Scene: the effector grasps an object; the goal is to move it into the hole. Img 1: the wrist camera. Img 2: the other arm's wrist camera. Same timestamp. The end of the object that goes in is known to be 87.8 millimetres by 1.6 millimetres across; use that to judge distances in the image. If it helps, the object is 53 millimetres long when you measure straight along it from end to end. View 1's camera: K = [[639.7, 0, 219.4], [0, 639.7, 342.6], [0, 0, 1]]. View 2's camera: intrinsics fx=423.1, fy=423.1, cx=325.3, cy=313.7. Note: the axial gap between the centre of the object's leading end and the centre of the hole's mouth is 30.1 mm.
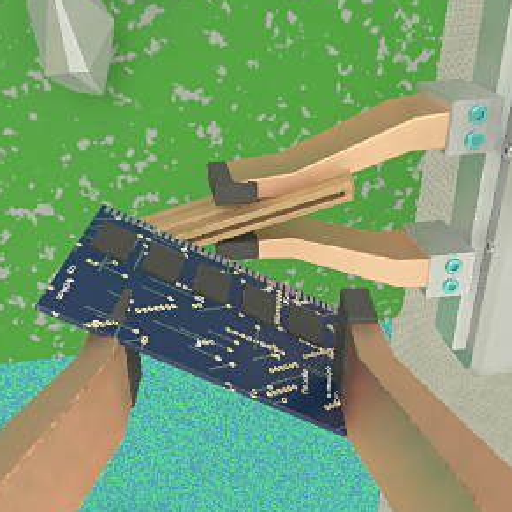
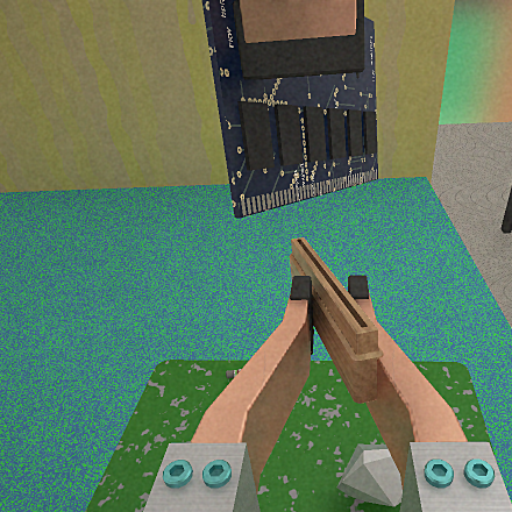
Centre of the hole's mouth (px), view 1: (215, 233)
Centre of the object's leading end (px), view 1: (242, 268)
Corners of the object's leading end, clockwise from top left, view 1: (110, 206), (369, 321), (366, 325), (108, 211)
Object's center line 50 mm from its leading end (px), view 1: (221, 374)
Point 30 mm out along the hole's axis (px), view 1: (211, 277)
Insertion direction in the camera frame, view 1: [0.03, -0.57, 0.82]
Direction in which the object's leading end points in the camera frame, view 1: [0.13, -0.59, 0.80]
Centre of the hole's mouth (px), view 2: (323, 272)
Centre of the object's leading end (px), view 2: (325, 193)
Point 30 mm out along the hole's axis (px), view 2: (317, 188)
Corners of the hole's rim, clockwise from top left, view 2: (297, 240), (301, 240), (365, 323), (359, 324)
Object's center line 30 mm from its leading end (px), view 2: (317, 86)
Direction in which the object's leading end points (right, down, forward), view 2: [0.07, 0.93, 0.37]
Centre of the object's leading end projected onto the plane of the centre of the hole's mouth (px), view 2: (330, 282)
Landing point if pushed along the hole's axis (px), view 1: (242, 224)
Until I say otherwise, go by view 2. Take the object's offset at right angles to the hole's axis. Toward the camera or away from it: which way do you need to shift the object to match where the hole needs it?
Away
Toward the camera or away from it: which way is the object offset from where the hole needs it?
Toward
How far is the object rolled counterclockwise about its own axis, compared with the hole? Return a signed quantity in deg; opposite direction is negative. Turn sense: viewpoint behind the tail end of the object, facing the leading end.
-42.5
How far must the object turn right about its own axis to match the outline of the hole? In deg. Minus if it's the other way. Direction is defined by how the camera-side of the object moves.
42.5
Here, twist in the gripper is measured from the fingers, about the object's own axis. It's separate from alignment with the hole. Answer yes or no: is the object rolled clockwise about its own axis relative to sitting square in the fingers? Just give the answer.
Yes
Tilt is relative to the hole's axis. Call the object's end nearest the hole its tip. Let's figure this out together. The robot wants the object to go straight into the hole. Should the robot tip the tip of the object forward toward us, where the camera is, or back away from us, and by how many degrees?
Back away from us, 5.6 degrees.
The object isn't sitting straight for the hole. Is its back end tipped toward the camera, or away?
Away
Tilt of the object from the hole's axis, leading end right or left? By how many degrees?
Right, 0.6°
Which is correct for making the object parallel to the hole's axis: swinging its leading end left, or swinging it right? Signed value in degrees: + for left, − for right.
0.6
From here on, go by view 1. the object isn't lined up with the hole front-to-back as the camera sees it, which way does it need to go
back, away from the camera
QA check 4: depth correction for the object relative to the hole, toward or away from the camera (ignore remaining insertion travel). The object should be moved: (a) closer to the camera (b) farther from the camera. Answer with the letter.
b
